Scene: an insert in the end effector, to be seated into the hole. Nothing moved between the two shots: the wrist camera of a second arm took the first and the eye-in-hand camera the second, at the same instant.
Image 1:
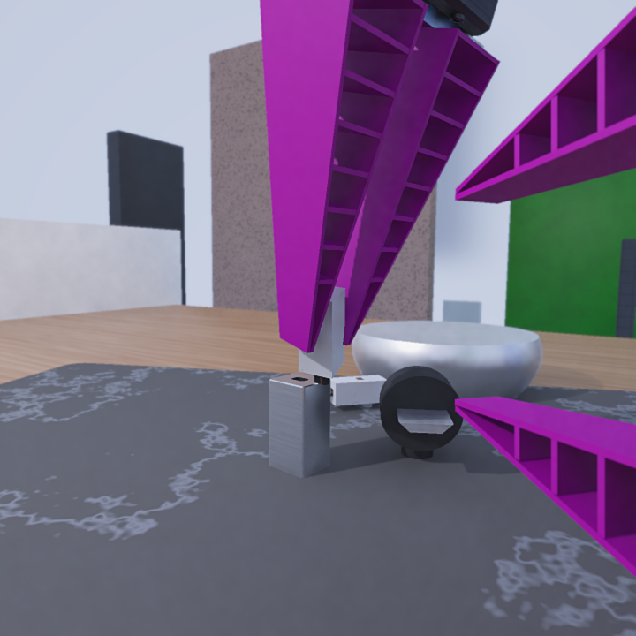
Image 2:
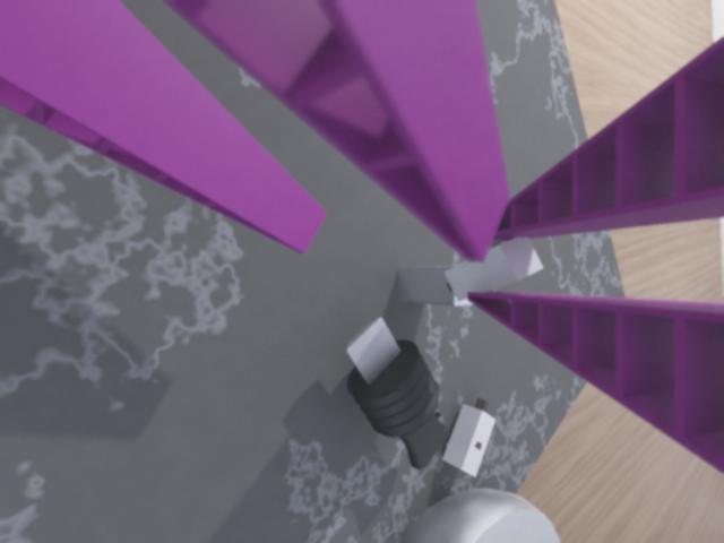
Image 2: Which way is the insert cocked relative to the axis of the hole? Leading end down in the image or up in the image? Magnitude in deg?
15.2 degrees down

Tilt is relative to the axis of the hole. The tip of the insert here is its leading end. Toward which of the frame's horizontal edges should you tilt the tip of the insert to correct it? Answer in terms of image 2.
Toward the top edge

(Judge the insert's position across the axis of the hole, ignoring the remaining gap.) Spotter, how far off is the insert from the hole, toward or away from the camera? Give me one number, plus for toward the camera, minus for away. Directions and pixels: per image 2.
+11.9 mm

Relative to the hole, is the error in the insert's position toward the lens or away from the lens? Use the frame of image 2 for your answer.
Toward the lens

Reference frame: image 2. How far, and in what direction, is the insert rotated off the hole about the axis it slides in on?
17.5 degrees counterclockwise

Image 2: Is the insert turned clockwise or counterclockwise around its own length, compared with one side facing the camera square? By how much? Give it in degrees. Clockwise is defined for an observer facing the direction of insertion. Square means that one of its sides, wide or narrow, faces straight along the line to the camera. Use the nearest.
Hard to tell from this view: probably between 23.0 degrees clockwise and 7.0 degrees counterclockwise. A closer look or another angle would help.

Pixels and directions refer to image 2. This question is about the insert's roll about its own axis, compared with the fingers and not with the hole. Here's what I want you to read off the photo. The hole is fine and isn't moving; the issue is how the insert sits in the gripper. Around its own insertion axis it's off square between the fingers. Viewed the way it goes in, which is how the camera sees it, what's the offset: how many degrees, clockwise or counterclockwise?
19.3 degrees counterclockwise

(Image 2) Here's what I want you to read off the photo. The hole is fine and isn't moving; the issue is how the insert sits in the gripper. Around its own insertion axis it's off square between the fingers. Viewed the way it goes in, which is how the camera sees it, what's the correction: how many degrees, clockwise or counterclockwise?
19.3 degrees clockwise

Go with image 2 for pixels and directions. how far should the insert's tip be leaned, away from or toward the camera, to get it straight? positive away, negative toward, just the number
-12.9°

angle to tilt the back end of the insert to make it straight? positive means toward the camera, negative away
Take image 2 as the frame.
-12.9°
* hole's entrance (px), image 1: (300, 379)
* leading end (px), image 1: (322, 381)
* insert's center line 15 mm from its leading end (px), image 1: (321, 348)
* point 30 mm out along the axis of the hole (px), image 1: (300, 305)
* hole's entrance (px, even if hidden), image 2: (469, 285)
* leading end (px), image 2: (453, 285)
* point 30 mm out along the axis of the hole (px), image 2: (535, 287)
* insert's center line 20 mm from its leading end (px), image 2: (485, 271)
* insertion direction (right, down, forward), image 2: [-0.59, 0.00, 0.81]
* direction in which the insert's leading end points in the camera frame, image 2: [-0.38, 0.27, 0.88]
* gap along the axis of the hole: 1.0 mm
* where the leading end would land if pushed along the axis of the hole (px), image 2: (451, 285)
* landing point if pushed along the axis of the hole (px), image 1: (322, 384)

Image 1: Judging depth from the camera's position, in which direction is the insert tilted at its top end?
Toward the camera's position
